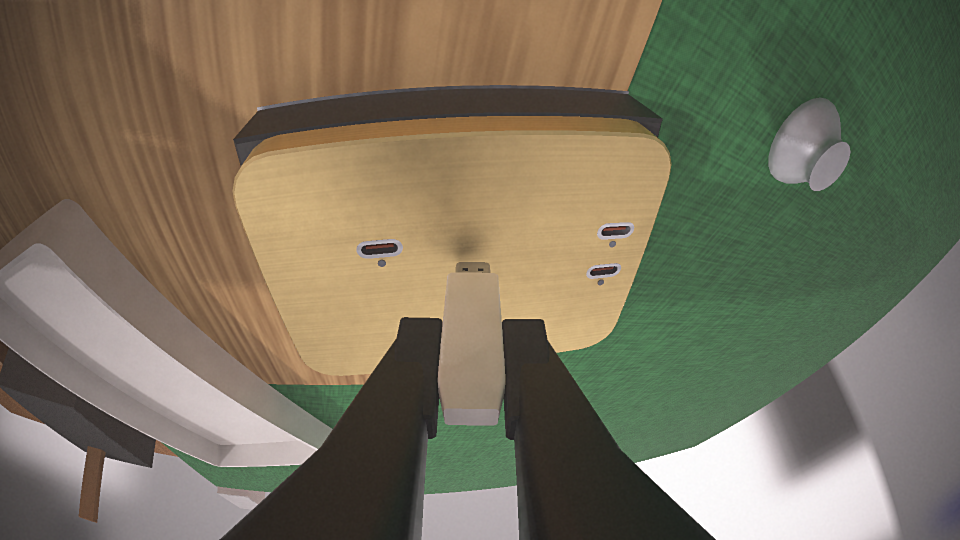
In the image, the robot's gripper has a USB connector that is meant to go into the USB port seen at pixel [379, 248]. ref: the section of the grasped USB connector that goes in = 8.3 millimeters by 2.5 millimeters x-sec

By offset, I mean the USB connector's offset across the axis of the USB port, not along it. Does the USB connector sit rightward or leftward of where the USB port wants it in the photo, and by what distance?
Rightward, 22 mm

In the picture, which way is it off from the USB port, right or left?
right

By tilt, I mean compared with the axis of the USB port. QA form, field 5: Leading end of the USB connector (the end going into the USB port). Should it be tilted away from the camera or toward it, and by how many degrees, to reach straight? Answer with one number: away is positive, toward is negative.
-7°

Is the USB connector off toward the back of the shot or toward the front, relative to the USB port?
Toward the back

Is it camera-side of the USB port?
No.

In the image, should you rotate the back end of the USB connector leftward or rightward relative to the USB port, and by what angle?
Rightward, 9°
